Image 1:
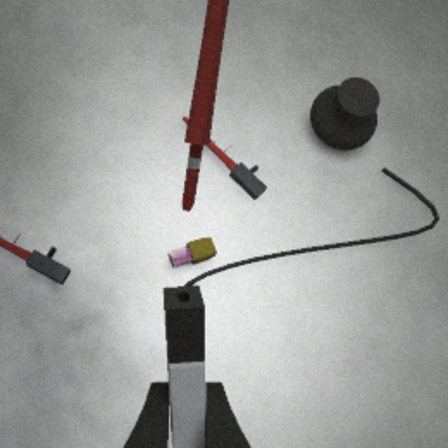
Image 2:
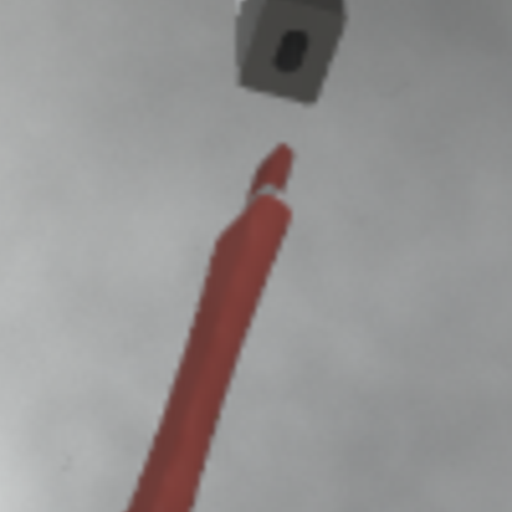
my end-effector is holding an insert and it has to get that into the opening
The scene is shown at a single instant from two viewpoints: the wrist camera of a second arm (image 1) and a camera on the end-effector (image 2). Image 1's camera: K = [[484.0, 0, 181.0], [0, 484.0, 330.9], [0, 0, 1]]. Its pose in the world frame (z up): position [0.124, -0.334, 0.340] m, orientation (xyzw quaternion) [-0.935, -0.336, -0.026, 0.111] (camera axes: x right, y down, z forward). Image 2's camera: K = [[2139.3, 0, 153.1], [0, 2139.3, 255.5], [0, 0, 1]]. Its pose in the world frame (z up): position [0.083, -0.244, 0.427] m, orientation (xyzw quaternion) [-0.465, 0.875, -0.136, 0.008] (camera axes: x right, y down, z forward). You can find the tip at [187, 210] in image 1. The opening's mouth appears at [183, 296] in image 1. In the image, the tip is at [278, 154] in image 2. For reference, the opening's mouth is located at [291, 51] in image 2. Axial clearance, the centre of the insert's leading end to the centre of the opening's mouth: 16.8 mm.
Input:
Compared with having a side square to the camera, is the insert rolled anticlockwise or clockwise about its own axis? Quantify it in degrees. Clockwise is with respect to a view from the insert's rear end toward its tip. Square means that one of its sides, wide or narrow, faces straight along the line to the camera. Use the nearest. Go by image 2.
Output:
Hard to tell from this view: probably between 30.0° clockwise and 1.0° anticlockwise. I'd look again from closer, or from another side.

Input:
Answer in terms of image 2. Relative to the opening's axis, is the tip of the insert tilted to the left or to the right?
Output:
Right

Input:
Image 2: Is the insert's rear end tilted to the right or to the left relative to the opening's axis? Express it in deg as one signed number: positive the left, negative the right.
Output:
11.6

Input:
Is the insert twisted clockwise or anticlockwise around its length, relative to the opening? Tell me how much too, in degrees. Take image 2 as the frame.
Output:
Hard to tell from this view: somewhere between 33.0° clockwise and 2.0° clockwise. A closer look or another angle would help.
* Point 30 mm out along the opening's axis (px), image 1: [177, 132]
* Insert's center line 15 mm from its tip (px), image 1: [200, 119]
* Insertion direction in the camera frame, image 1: [0.03, 0.85, 0.52]
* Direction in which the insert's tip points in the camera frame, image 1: [-0.15, 0.89, 0.43]
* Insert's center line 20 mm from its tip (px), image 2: [231, 294]
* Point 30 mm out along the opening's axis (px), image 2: [303, 234]
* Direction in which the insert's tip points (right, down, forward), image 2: [0.22, -0.56, 0.80]
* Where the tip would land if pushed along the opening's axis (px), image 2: [273, 58]
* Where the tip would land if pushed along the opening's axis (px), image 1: [189, 293]

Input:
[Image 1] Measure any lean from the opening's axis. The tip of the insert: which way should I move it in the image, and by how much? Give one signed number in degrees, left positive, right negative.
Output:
-10.2°
